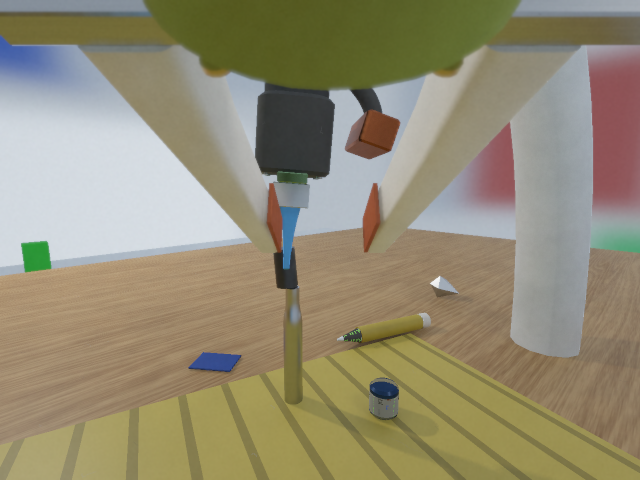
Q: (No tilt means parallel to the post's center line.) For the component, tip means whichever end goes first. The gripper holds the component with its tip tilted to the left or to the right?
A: The tip is tilted to the right.
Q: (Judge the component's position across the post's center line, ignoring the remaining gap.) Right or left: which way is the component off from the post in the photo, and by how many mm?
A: Left, 4.1 mm
